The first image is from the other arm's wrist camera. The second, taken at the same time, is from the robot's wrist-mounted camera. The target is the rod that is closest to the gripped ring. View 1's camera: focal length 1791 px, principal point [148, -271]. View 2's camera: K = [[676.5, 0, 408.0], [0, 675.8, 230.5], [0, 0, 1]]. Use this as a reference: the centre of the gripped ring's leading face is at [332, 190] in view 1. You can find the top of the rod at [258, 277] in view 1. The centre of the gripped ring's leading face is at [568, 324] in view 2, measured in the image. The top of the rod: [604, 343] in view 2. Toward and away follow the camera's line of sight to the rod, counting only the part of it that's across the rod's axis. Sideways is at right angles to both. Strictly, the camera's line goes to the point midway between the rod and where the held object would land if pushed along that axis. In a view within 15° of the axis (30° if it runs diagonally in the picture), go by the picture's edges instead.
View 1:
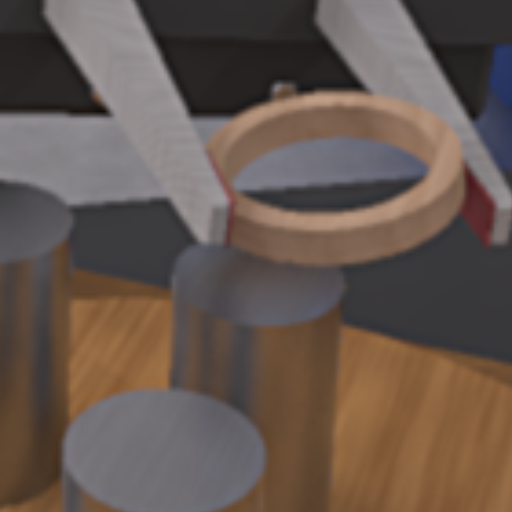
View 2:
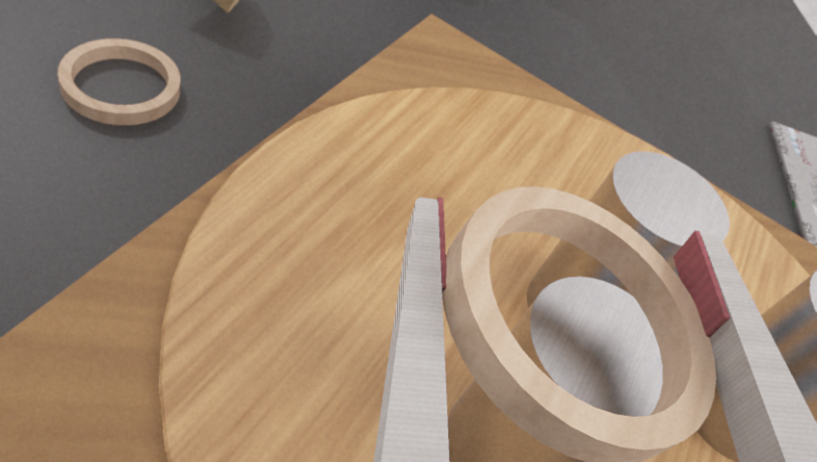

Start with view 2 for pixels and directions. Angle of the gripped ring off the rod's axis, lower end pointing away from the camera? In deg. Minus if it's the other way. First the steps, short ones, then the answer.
If it were straight, the gripped ring would be seen about 43° from end-on
It's seen about 49° from end-on
Its back end leans 49 - 43 = 6° farther from the camera, so its lower end points closer to the camera
So: -6
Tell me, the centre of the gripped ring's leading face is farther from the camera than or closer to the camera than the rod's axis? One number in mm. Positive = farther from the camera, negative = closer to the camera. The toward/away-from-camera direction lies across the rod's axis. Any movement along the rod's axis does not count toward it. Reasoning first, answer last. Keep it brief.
View 2: lower end at [568, 324], rod at [604, 343]
View 1: lower end at [332, 190], rod at [258, 277]
Let g be the gap along the axis, d the offset away from view 2's camera, and s the offset to the right in view 2
s ≈ -5.4 mm
In view 2 it looks -1.5 mm out along the axis: 0.69 g + 0.72 d + 0.03 s = -1.5
In view 1 it looks 12.6 mm out along the axis: 0.86 g - 0.46 d + 0.23 s = 12.6
Solving: g = 10.0 mm, d = -11.4 mm
So: -11.4
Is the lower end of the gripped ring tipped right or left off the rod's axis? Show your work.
Lower end at [568, 324]
10 mm back along its center line: [615, 284]
If it were straight, that would be at [605, 282]
The difference has a component of 8.7 px right
At about 8.5 px/mm, that's 8.7 / 8.5 = 1.0 mm
Its back end leans asin(1.0 / 10) = 6° that way, so its lower end points left
So: left
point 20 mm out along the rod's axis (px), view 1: [265, 148]
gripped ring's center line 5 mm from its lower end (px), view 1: [329, 160]
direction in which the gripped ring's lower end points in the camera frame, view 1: [0.11, 0.95, 0.28]
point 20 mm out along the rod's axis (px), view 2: [680, 267]
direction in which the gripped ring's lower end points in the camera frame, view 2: [-0.41, 0.58, 0.70]
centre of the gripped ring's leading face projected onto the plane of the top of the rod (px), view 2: [536, 359]
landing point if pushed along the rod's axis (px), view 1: [328, 253]
